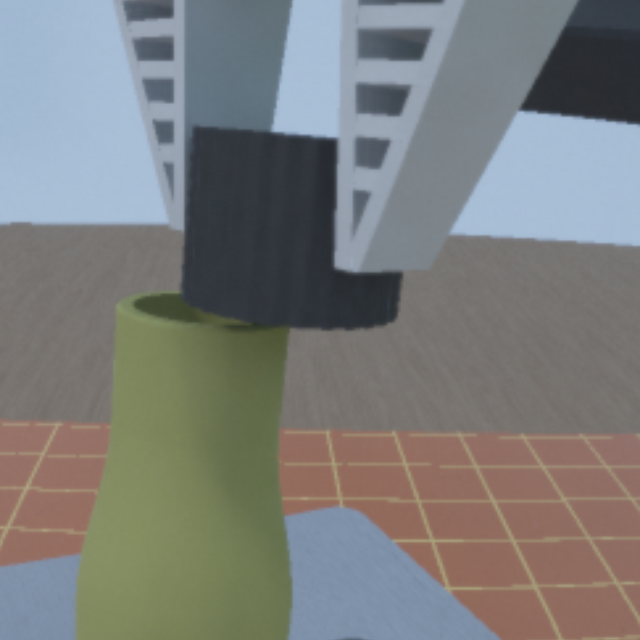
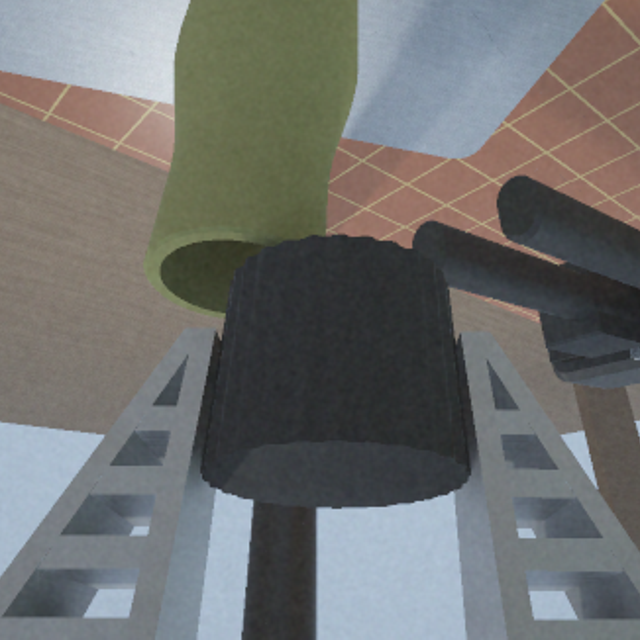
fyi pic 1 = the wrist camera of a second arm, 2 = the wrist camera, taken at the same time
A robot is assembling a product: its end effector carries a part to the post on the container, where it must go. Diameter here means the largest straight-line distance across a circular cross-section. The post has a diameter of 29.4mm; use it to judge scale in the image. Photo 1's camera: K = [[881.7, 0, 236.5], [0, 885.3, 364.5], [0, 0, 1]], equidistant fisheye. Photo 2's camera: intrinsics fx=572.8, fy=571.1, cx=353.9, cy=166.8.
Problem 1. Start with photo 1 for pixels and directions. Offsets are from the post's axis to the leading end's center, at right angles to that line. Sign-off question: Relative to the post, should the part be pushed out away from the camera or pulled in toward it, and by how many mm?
Out away from the camera, 11.0 mm

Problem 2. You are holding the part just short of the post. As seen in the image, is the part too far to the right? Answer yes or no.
Yes

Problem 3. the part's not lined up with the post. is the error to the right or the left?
to the right
